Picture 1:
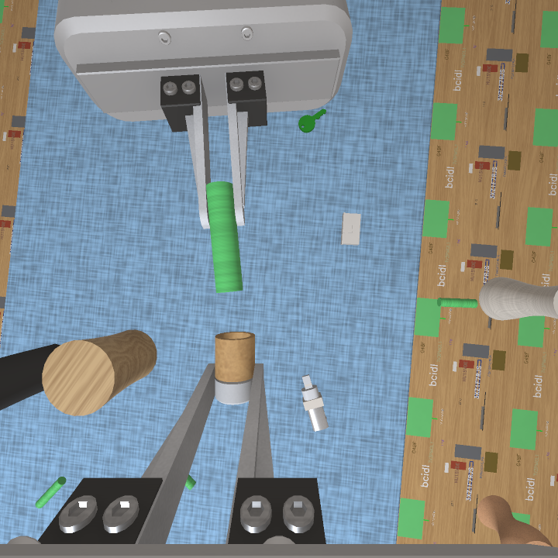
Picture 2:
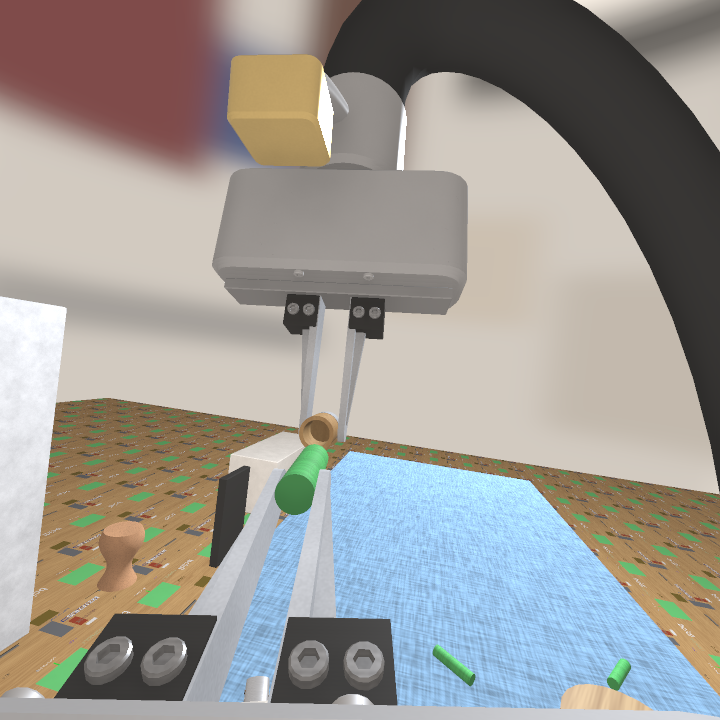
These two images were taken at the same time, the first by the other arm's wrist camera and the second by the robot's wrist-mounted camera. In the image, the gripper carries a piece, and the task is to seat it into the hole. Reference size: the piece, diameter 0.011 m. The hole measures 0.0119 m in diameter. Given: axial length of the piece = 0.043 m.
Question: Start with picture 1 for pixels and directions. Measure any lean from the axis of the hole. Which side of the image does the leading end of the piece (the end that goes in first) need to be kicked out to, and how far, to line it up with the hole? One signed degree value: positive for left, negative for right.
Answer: 5°

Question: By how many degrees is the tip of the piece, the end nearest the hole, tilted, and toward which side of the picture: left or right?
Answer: 5° to the right

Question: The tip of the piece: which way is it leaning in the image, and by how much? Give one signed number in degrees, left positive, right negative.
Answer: -5°

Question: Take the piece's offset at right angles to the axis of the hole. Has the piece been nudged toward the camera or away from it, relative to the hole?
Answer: Away from it

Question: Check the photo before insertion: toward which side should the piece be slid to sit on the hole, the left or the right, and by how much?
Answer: The right, 2 mm

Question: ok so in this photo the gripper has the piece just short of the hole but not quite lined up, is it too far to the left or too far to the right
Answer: too far to the left

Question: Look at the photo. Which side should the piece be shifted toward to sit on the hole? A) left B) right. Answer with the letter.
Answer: B
